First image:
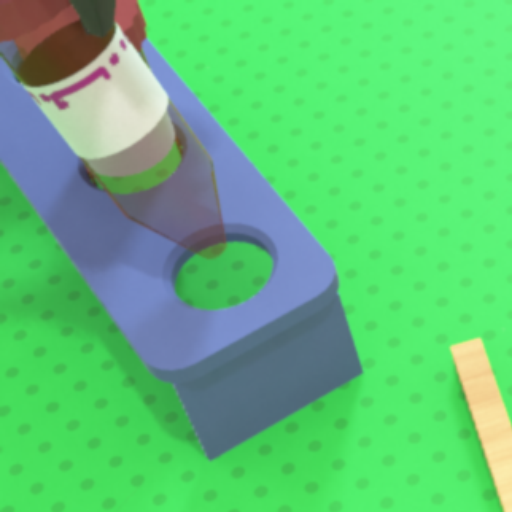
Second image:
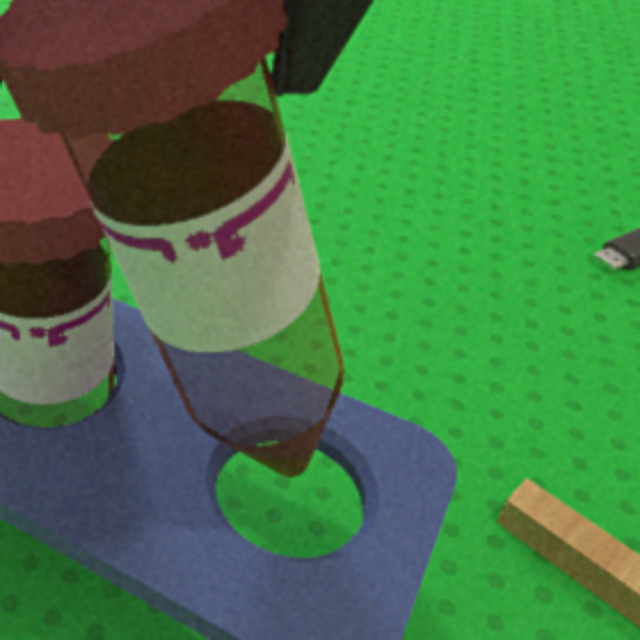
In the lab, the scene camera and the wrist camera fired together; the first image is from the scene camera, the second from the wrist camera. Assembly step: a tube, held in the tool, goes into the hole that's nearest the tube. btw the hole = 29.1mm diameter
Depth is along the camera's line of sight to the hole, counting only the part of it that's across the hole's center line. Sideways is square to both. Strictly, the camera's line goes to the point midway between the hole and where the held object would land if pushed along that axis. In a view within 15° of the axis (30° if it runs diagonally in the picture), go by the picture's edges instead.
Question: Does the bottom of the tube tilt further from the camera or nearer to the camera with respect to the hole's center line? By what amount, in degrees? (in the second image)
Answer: further, 6°
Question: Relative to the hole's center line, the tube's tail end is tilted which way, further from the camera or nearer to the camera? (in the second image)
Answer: nearer
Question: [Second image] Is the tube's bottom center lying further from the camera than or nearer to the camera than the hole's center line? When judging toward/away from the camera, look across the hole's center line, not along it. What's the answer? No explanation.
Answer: further
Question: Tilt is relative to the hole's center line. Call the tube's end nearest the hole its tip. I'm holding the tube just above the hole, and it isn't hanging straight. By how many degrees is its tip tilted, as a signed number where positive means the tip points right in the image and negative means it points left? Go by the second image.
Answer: 18°
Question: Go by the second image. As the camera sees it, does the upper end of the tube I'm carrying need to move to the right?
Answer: Yes
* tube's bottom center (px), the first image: [215, 250]
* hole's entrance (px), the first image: [220, 266]
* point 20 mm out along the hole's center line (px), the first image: [201, 218]
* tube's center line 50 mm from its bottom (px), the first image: [116, 117]
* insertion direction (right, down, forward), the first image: [0.05, 0.60, 0.80]
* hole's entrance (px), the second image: [291, 483]
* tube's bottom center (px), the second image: [291, 461]
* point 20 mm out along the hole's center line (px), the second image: [304, 416]
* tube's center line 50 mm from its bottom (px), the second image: [224, 274]
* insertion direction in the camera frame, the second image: [0.00, 0.78, 0.63]
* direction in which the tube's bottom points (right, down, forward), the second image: [0.32, 0.73, 0.60]
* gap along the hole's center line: 5 mm
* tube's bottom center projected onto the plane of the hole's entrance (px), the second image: [288, 478]
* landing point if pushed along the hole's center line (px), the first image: [220, 263]
